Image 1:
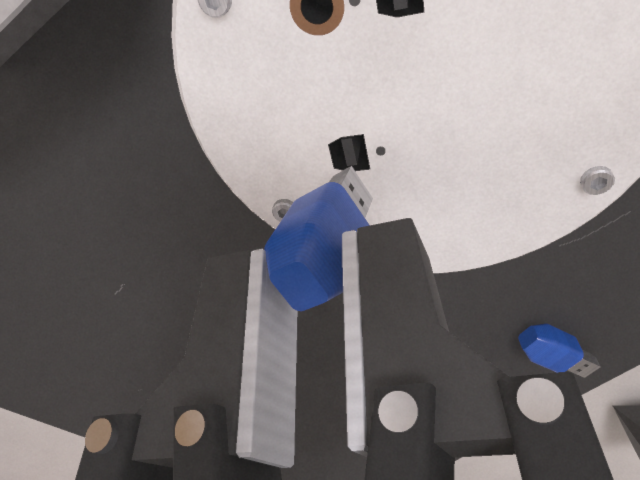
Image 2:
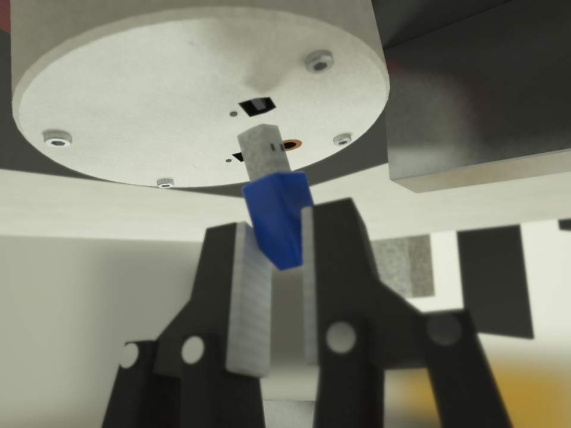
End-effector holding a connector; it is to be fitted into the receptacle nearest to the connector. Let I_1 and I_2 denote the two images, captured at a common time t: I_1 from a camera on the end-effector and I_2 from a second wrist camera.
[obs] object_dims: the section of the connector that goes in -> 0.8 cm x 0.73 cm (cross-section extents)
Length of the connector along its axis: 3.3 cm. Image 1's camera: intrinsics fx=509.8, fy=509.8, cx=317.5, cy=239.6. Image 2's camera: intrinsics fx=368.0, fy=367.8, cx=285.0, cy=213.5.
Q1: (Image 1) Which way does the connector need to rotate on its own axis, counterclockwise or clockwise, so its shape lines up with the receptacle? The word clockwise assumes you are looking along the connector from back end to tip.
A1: Clockwise
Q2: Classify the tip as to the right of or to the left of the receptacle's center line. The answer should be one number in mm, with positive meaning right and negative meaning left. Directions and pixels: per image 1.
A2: +1
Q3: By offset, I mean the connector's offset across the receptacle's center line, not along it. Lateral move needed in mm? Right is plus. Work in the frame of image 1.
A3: -1 mm
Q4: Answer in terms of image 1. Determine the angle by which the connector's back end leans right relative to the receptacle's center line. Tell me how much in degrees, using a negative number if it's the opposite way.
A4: -8
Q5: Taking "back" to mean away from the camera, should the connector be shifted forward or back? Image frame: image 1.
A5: forward
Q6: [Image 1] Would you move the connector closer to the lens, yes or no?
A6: Yes
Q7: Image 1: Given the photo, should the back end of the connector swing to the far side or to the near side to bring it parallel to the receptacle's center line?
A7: Far side
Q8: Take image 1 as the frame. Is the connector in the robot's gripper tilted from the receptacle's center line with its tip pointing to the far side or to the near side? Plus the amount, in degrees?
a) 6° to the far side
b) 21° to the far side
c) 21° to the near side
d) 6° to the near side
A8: a
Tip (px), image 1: [347, 189]
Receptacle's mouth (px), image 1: [348, 154]
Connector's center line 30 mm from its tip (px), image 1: [303, 276]
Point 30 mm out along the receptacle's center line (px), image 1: [329, 248]
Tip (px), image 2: [258, 130]
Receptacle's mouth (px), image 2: [258, 106]
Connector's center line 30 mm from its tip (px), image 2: [295, 253]
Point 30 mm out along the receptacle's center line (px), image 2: [277, 224]
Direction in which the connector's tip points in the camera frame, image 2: [-0.28, -0.96, 0.07]
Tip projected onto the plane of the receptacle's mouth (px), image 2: [254, 100]
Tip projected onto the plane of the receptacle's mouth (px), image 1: [351, 168]
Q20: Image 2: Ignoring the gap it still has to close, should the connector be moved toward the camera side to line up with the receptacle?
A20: No
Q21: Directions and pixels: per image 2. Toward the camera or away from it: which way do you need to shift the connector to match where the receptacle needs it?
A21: Away
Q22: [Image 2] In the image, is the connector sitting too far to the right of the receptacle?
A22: No
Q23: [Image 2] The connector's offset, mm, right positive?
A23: -1 mm
